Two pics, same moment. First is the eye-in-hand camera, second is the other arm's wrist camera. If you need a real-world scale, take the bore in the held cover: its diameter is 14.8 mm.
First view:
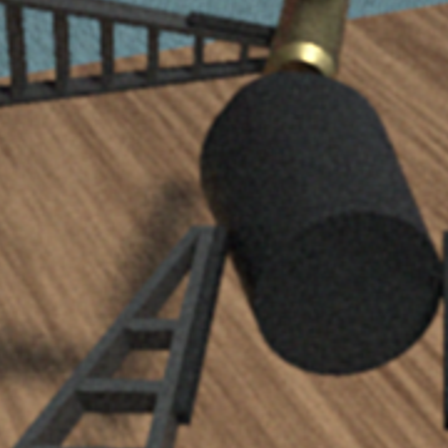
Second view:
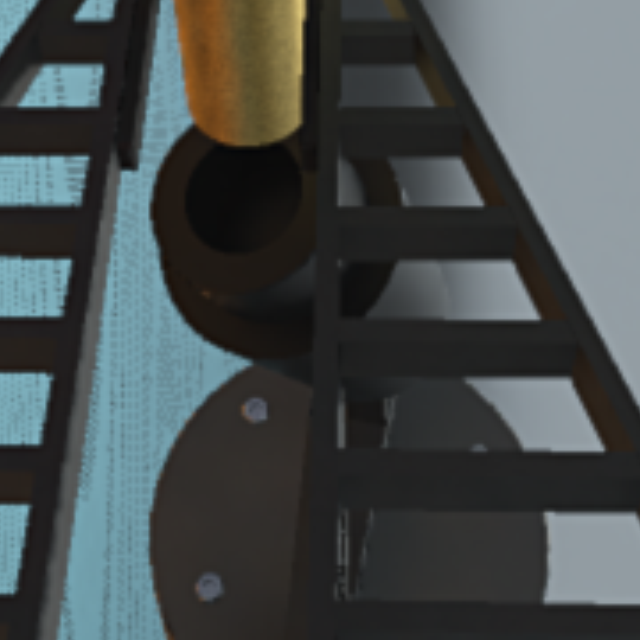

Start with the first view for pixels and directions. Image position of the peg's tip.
(300, 80)
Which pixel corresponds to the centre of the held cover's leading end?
(283, 134)
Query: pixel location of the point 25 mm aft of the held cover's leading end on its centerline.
(309, 196)
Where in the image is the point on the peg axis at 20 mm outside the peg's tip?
(286, 145)
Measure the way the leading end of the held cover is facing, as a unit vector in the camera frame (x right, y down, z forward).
[-0.25, -0.48, 0.84]
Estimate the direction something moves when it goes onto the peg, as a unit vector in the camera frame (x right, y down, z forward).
[0.06, -0.68, 0.73]
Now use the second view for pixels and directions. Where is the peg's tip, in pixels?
(250, 106)
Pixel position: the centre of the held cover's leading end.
(242, 192)
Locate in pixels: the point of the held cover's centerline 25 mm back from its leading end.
(306, 254)
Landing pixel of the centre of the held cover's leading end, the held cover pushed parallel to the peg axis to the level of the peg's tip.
(235, 113)
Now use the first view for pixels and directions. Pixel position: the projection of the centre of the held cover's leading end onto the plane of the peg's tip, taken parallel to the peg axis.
(293, 86)
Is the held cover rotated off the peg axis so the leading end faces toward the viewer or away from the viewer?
away
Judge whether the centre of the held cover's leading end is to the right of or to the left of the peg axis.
left
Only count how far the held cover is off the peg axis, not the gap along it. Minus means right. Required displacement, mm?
-0.9 mm
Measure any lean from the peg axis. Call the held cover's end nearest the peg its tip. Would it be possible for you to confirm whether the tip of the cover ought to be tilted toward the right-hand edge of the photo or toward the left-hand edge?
It ought to be tilted toward the right-hand edge.
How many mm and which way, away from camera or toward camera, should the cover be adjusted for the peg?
1.7 mm toward the camera.
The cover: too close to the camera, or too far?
Too far
